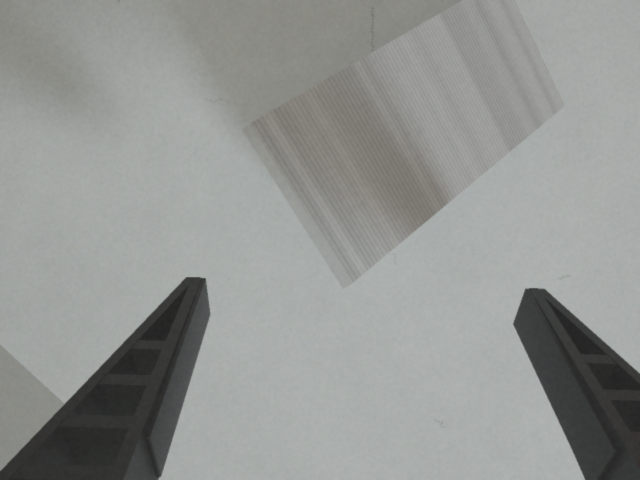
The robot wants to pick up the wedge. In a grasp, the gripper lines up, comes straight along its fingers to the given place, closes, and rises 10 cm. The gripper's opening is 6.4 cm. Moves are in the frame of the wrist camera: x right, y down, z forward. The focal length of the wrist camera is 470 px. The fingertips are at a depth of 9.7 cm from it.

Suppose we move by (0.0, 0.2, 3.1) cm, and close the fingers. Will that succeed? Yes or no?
No

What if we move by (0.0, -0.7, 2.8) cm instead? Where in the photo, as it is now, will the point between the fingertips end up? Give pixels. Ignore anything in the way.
(354, 262)

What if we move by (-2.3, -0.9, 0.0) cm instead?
(250, 257)
